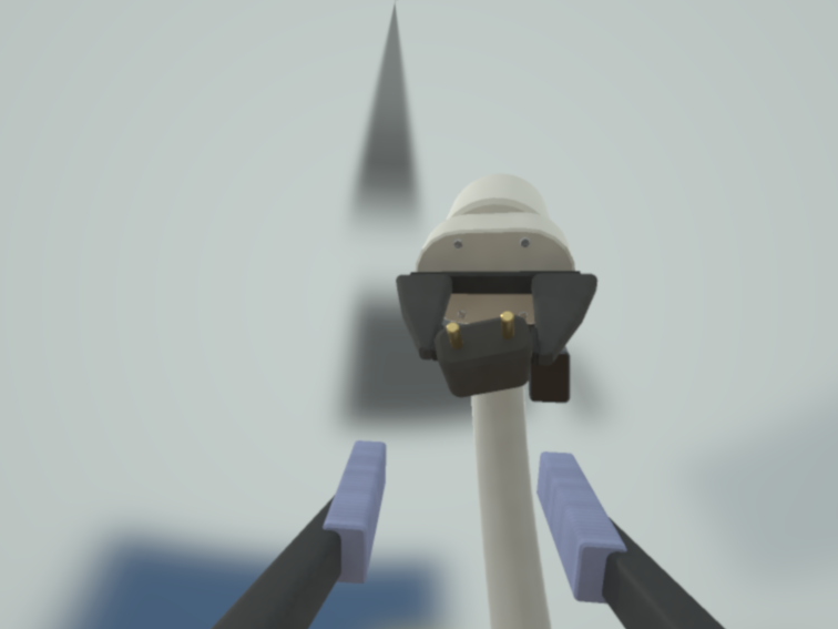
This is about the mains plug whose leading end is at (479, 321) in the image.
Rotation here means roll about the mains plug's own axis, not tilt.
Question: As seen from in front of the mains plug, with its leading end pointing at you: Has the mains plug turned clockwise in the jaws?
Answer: No

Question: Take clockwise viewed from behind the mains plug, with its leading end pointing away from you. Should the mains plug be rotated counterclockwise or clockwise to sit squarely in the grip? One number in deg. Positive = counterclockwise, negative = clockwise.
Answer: 14
